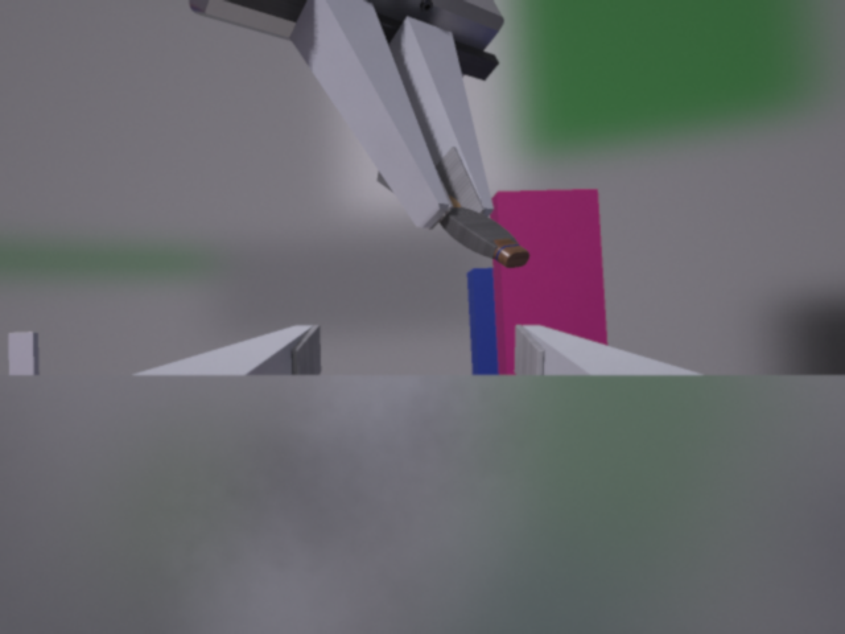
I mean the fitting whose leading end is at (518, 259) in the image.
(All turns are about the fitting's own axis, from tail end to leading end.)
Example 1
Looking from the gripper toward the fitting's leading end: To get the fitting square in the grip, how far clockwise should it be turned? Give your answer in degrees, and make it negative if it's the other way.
-7
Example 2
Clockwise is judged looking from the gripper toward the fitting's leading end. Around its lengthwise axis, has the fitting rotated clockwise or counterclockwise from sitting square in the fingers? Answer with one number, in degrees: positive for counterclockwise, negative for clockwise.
-7
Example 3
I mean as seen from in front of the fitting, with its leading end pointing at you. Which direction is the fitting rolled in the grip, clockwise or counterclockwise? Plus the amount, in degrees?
counterclockwise, 7 degrees
